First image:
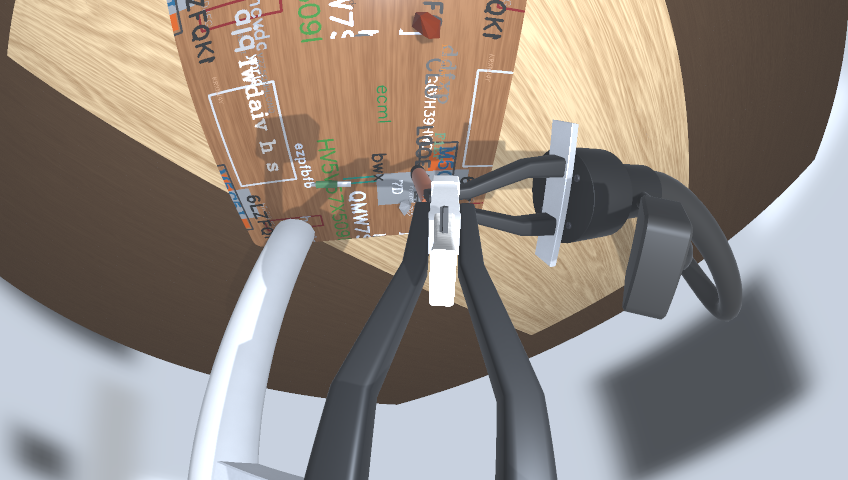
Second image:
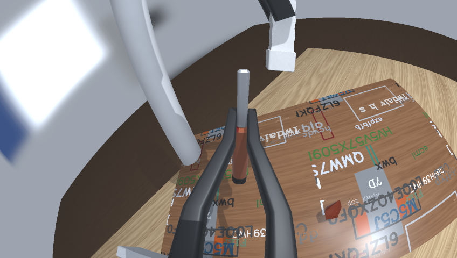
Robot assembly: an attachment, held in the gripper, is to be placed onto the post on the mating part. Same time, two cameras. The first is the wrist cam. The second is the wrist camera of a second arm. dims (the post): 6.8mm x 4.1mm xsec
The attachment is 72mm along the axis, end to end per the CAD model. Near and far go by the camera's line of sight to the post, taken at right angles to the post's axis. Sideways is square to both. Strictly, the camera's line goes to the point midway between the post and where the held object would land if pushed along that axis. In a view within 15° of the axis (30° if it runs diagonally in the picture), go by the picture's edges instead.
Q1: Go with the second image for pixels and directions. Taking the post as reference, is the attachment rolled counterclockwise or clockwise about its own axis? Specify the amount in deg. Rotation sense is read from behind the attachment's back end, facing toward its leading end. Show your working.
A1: Across its leading end, its midline runs from (266, 68) to (291, 70)
Matched to the post, that would run from (266, 68) to (291, 70)
So it's rolled about 0°
Final answer: 0°

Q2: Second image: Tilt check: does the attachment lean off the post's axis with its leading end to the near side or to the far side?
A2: near side

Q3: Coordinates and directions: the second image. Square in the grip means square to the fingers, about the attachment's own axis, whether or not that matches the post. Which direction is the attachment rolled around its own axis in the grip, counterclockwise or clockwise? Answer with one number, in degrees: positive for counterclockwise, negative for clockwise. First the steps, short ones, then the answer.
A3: Across its leading end, its midline runs from (266, 68) to (291, 70)
Square in the fingers, that would run from (266, 68) to (291, 70)
So it's rolled about 0°
Final answer: 0

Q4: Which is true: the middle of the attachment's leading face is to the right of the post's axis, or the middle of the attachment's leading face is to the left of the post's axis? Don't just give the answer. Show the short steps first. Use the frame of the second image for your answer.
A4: Leading end at (279, 69), post at (243, 69)
Gap along the axis ≈ 1.3 mm
Pushed straight on, it lands at (279, 71)
Its miss has a component of 35.6 px right
Scale that way ≈ 1.81 px/mm
Offset = 35.6 / 1.81 = 19.7 mm
Final answer: right
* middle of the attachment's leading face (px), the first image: (445, 190)
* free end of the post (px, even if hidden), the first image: (445, 229)
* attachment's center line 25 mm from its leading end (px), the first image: (444, 209)
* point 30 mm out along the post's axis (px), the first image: (460, 260)
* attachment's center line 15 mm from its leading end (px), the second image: (281, 42)
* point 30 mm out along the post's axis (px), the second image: (244, 15)
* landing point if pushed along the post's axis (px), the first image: (444, 189)
